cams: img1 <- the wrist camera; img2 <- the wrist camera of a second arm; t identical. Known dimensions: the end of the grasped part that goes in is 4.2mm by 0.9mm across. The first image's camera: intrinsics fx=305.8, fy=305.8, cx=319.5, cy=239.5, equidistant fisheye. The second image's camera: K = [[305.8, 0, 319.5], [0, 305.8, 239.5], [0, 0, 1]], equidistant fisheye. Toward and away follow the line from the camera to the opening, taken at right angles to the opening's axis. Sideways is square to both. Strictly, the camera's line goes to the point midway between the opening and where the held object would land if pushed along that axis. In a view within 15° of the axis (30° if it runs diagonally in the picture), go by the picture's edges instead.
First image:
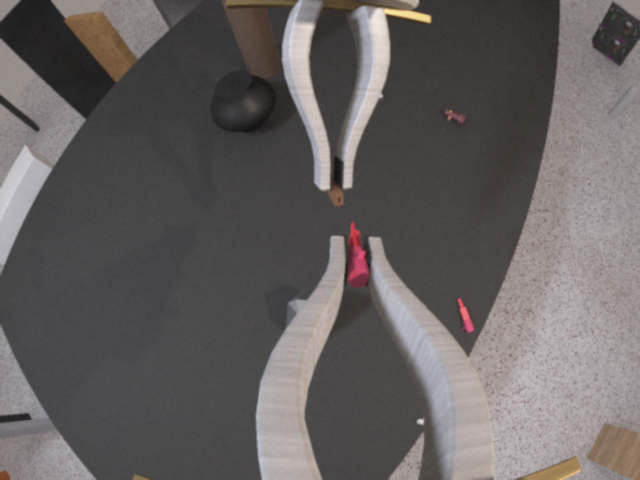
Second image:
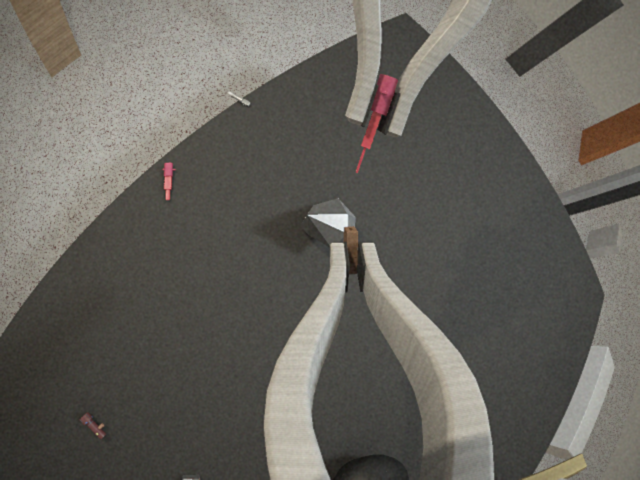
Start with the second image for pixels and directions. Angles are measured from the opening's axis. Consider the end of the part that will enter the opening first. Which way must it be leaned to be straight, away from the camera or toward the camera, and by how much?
Toward the camera, 4°
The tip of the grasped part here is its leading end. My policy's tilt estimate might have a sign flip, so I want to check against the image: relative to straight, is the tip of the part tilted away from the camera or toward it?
The tip is tilted away from the camera.
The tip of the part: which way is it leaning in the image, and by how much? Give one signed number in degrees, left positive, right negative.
18°
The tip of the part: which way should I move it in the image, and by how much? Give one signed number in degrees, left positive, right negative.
-18°
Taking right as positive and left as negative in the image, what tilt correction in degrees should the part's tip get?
18°
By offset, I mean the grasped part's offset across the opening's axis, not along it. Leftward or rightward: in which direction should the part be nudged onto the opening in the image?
Leftward
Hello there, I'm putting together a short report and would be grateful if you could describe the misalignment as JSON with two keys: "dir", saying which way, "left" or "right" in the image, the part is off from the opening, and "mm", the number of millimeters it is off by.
{"dir": "right", "mm": 3}
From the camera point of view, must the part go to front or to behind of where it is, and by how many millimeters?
To behind, 2 mm
